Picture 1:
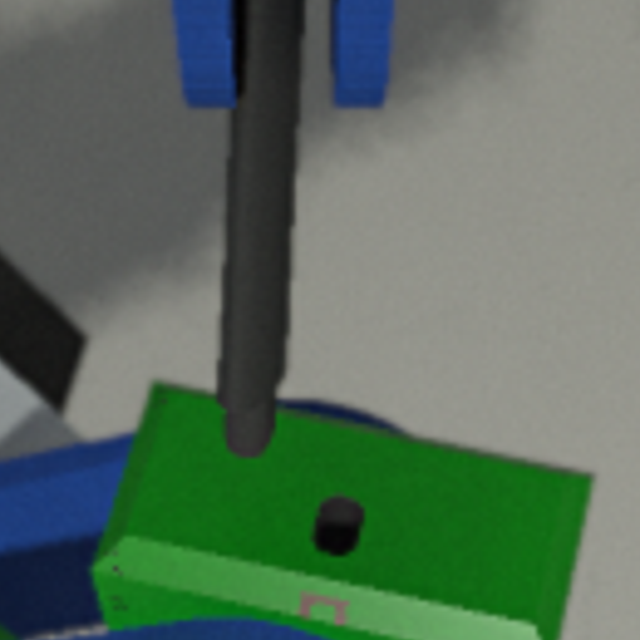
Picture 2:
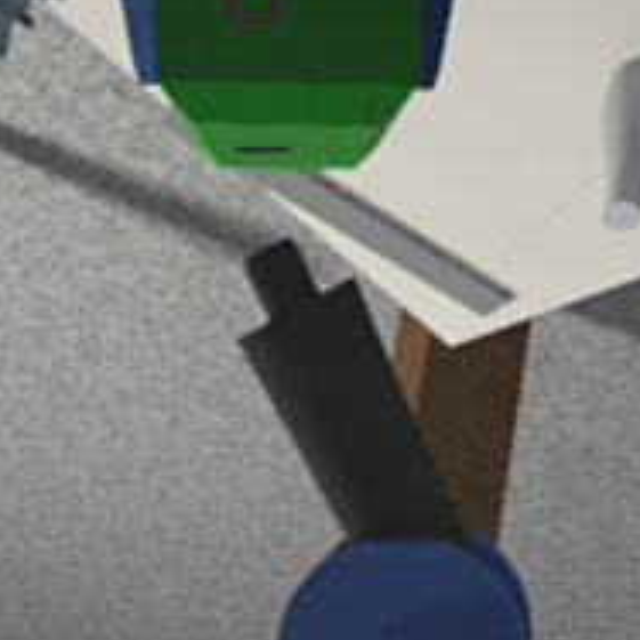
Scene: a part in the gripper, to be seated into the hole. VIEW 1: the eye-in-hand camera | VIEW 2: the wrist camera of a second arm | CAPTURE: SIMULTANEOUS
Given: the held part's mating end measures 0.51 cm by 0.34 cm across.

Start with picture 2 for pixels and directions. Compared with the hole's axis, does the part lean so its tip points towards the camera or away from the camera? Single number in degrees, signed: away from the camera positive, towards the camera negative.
3
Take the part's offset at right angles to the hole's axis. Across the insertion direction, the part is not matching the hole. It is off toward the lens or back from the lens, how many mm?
Toward the lens, 7 mm.
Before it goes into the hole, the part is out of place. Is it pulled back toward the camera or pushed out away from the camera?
Pulled back
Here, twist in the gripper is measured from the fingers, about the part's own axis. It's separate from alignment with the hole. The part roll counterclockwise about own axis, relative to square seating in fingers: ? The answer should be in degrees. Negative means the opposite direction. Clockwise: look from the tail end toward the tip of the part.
-15
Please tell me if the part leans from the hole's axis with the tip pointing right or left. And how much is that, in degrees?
Left, 28°
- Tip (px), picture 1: (249, 444)
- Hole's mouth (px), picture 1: (338, 525)
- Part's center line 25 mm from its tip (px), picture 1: (266, 95)
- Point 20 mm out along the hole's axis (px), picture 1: (343, 370)
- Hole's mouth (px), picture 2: (264, 149)
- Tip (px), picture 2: (265, 248)
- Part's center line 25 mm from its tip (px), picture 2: (391, 505)
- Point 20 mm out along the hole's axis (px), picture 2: (265, 379)
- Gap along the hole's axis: 8 mm
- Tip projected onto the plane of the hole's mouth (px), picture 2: (265, 139)
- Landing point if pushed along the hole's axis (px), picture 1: (253, 504)
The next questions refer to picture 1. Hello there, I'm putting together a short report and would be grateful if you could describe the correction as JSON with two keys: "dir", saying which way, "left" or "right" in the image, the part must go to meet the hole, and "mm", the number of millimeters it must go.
{"dir": "right", "mm": 7}
